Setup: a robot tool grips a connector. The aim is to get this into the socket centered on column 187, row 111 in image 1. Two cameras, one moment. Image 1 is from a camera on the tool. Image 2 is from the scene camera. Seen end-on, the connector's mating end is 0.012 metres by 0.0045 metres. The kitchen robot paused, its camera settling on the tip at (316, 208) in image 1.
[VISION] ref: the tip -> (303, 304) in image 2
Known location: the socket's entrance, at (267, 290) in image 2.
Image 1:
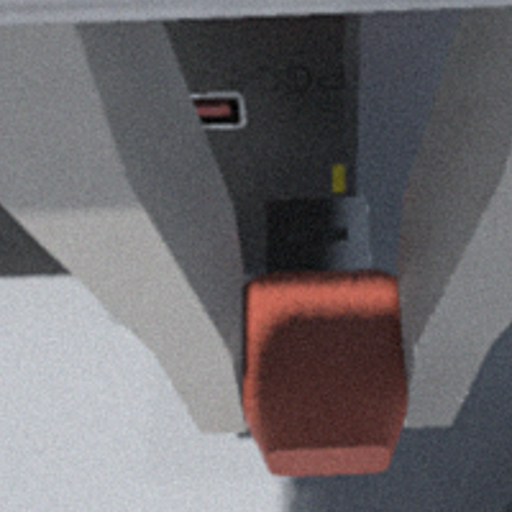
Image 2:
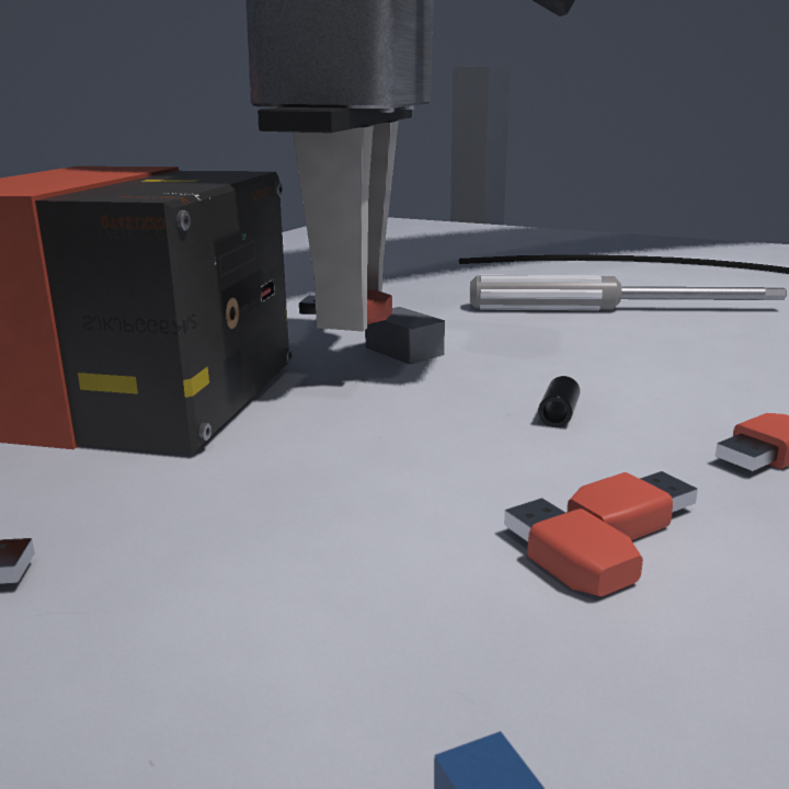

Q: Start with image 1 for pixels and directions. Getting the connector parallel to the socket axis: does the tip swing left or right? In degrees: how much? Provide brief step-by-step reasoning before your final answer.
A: Tip at (316, 208)
30 mm back along its center line: (326, 435)
If it were straight, that would be at (323, 436)
The difference has a component of 3.0 px right
At about 9.39 px/mm, that's 3.0 / 9.39 = 0.3 mm
Its tail end leans asin(0.3 / 30) = 1° that way, so its tip points left
Answer: Right, 1 deg
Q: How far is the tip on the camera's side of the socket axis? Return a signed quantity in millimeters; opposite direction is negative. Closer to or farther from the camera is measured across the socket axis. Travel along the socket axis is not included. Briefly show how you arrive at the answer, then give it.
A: Image 1: tip at (316, 208), socket at (187, 111)
Image 2: tip at (303, 304), socket at (267, 290)
Let g be the gap along the axis, d the offset away from image 1's camera, and s the offset to the right in image 1
s ≈ 15.4 mm
In image 1 it looks 10.3 mm out along the axis: 0.75 g + 0.66 d - 0.05 s = 10.3
In image 2 it looks 4.7 mm across the axis (down is positive): 0.99 d - 0.17 s = 4.7
Solving: g = 8.3 mm, d = 7.4 mm
Answer: -7.4
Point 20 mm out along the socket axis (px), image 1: (180, 253)
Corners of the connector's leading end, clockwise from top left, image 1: (265, 198), (366, 194), (365, 217), (267, 221)
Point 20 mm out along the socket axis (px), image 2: (320, 292)
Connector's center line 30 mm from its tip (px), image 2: (380, 306)
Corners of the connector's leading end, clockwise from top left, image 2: (298, 302), (308, 294), (308, 306), (299, 314)
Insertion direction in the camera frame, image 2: [-0.97, -0.07, 0.22]
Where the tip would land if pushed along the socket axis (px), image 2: (282, 303)
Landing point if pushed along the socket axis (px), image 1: (314, 154)
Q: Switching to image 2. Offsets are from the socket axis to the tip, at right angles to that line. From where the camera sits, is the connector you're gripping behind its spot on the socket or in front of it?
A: Behind
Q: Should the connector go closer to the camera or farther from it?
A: Closer
